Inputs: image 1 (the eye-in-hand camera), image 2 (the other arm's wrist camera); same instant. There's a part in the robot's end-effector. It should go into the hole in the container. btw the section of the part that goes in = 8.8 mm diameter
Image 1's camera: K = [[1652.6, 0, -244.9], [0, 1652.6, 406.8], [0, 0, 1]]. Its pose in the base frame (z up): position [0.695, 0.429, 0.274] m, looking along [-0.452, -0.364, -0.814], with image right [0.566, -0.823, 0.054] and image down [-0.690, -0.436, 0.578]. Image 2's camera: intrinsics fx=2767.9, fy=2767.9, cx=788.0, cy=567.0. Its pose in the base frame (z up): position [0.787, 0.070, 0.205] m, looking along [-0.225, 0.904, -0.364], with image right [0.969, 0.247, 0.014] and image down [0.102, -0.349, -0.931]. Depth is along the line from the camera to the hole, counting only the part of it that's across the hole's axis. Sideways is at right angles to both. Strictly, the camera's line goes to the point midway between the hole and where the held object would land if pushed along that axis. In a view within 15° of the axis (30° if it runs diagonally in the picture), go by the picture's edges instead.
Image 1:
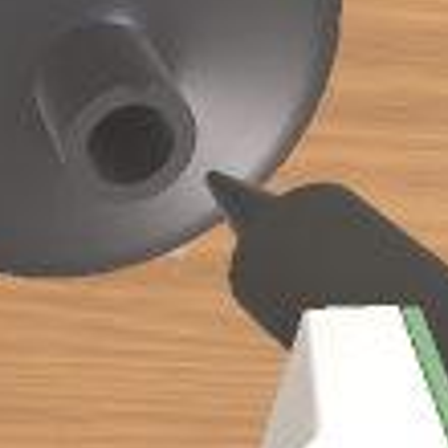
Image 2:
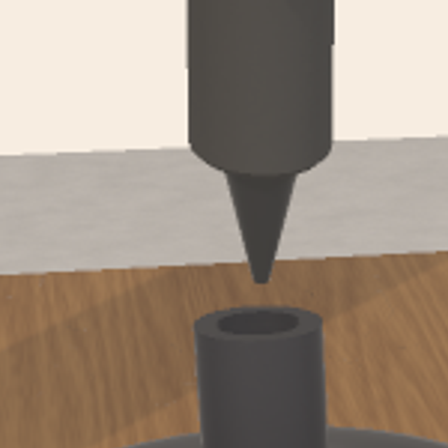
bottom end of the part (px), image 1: (212, 177)
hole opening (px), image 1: (130, 145)
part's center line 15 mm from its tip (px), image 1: (290, 245)
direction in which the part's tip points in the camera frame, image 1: [-0.29, -0.55, 0.79]
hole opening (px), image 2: (258, 323)
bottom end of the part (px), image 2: (261, 280)
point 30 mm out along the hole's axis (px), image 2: (242, 55)
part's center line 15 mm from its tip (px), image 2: (260, 155)
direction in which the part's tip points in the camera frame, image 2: [-0.10, 0.82, 0.56]
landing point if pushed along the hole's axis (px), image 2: (264, 340)
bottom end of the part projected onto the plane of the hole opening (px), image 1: (194, 148)

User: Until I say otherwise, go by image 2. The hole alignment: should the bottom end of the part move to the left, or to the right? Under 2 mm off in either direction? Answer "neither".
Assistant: neither

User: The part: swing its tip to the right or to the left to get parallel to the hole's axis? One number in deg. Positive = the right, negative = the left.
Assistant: 3

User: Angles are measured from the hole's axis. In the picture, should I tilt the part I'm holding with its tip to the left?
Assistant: No

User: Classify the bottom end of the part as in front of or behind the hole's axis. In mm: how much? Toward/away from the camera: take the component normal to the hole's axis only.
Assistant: 7.0 mm in front

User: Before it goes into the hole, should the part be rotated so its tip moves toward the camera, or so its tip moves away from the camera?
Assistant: It should be rotated so its tip moves toward the camera.

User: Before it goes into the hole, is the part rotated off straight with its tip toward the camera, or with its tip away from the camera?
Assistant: It's rotated with its tip away from the camera.
